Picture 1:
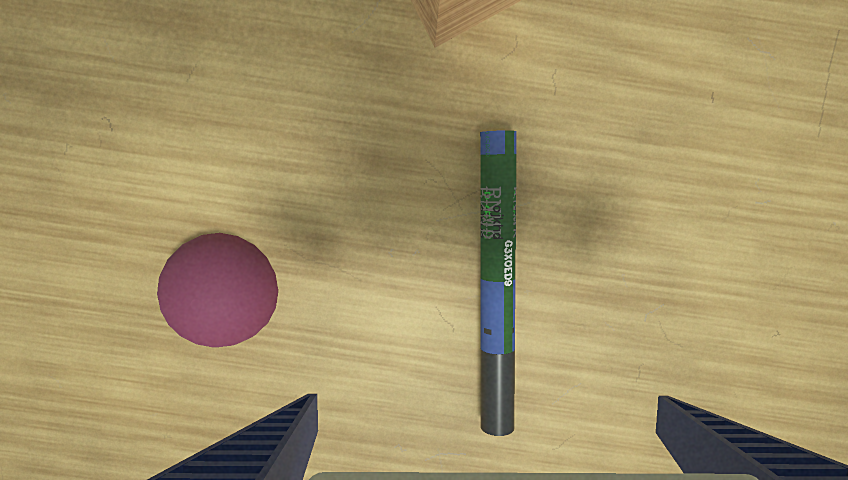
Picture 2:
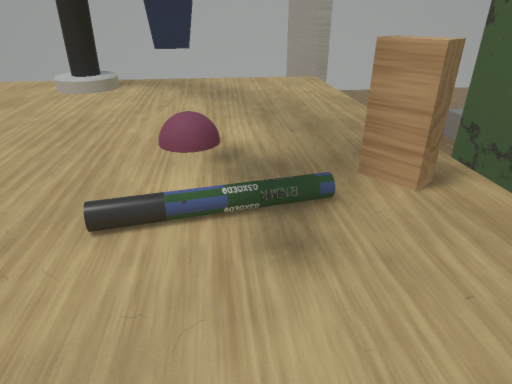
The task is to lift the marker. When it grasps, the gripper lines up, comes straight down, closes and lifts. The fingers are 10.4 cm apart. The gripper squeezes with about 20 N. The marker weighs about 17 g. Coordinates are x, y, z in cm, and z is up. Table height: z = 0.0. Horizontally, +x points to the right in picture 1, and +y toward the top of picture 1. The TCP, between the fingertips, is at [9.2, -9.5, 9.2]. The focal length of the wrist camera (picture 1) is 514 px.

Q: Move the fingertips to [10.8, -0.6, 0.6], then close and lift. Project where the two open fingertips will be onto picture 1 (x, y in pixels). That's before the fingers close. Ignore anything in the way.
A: [387, 132] and [619, 133]

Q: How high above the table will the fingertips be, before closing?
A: 0.6 cm

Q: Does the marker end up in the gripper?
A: Yes
